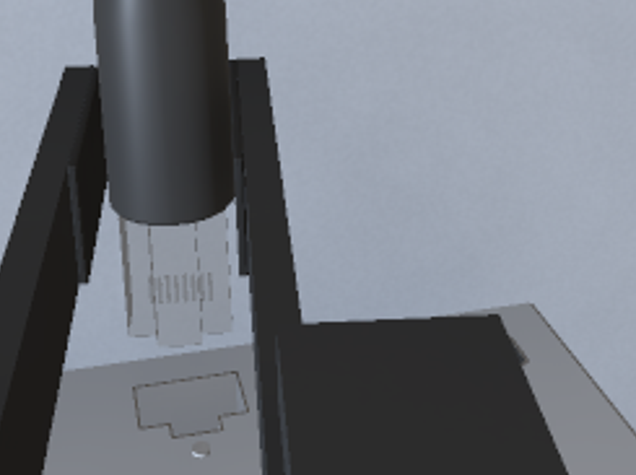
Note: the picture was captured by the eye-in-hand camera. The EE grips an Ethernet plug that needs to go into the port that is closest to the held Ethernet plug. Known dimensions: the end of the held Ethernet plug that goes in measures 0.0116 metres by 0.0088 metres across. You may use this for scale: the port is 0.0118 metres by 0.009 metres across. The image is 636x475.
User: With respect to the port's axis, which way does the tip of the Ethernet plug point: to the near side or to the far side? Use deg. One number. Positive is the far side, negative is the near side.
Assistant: -3.7

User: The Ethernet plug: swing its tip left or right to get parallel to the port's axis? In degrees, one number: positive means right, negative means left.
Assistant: -0.1

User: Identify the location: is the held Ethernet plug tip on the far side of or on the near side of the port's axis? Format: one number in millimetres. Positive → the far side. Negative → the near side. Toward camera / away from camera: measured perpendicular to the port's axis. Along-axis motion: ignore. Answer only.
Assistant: 4.0

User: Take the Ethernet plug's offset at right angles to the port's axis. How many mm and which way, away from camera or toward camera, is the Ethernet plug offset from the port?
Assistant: 4.0 mm away from the camera.

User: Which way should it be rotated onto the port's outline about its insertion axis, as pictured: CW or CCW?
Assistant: CCW

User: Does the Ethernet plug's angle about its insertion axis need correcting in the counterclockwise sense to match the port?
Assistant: Yes.

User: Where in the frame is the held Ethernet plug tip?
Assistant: [181, 320]

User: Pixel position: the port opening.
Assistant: [189, 399]

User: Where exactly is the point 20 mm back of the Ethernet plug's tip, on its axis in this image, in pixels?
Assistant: [170, 158]

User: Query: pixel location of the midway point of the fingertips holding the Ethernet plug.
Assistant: [168, 112]

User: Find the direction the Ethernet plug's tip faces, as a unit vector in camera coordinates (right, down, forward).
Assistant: [0.05, 0.97, 0.25]

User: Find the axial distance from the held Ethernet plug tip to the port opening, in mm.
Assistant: 7.8

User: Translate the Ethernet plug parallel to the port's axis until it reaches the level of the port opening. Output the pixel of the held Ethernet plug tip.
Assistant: [185, 377]

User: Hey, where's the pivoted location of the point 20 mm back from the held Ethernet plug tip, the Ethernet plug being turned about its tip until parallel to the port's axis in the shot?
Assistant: [170, 163]

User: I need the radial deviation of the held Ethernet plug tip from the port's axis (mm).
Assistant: 4.1
